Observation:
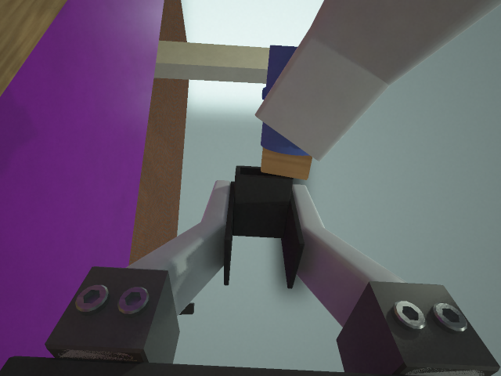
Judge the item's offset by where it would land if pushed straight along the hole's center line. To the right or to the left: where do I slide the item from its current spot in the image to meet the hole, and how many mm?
To the left, 7.1 mm
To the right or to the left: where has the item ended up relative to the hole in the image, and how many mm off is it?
To the right, 7.1 mm
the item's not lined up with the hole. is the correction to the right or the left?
to the left
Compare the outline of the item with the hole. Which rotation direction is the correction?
Counterclockwise
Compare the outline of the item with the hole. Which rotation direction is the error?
Clockwise
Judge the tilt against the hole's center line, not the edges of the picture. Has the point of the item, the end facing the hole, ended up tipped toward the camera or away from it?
Away from it
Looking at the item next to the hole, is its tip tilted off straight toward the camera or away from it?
Its tip is tilted off away from the camera.
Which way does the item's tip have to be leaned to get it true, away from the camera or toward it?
Toward
